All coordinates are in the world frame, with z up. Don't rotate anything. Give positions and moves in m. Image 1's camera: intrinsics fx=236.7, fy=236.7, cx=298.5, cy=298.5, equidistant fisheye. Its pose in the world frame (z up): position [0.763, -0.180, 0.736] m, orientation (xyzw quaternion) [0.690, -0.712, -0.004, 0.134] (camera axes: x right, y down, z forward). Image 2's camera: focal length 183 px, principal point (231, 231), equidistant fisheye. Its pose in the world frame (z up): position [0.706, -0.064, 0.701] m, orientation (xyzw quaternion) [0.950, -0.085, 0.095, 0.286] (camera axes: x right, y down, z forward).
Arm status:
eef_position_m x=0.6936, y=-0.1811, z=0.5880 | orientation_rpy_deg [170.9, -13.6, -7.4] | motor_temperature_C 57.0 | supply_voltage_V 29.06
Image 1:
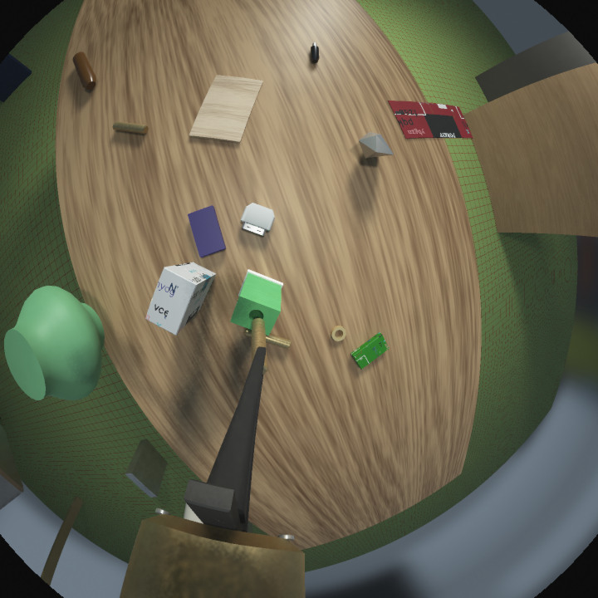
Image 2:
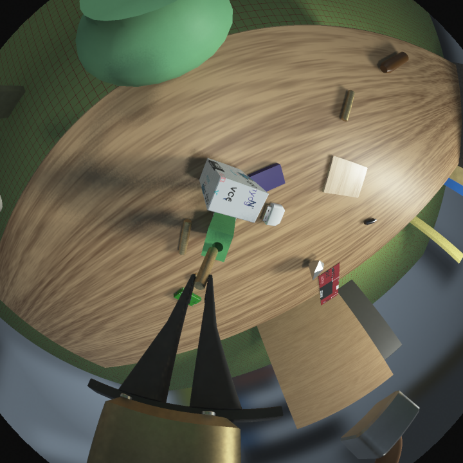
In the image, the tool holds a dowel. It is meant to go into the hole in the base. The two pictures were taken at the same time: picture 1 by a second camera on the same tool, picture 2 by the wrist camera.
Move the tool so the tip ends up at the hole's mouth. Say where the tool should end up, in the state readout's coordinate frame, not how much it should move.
x=0.6985, y=-0.1798, z=0.5864
